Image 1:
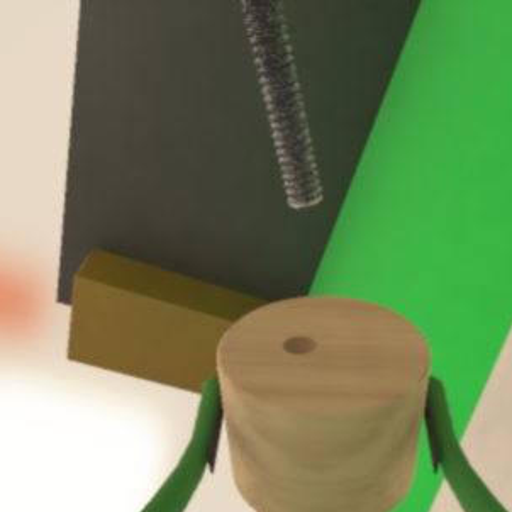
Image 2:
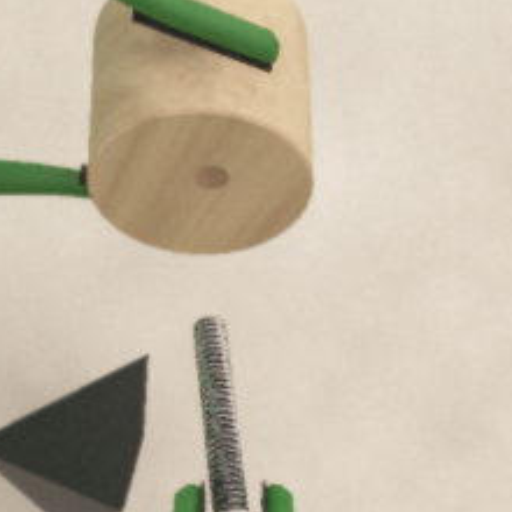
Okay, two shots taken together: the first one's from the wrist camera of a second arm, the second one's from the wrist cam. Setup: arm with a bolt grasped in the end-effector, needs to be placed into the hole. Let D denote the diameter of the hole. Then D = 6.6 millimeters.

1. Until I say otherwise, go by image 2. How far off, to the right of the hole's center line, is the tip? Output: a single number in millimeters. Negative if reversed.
-0.4
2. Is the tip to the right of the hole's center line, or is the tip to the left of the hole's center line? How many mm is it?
0.4 mm left
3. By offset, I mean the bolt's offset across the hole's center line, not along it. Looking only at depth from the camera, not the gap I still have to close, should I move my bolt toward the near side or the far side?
Toward the near side.
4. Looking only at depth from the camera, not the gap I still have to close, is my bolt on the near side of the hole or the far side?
It's on the far side.
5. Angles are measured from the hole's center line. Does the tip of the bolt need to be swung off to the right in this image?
Yes.
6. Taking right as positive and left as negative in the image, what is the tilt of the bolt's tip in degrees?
-5.3°
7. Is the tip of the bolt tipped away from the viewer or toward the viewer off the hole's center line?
Away
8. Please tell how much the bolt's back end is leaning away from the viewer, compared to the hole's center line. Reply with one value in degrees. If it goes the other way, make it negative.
-10.7
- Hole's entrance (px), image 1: (299, 345)
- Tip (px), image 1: (305, 201)
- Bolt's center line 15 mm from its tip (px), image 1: (284, 103)
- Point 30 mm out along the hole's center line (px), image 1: (295, 192)
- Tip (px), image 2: (209, 325)
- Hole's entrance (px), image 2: (211, 178)
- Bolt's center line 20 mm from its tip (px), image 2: (220, 422)
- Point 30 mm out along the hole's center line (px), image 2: (211, 328)
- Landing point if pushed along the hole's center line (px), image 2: (209, 183)
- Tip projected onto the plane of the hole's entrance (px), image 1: (308, 344)
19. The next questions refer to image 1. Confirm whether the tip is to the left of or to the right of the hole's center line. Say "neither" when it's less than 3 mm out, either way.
neither
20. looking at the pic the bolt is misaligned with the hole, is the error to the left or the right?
to the right
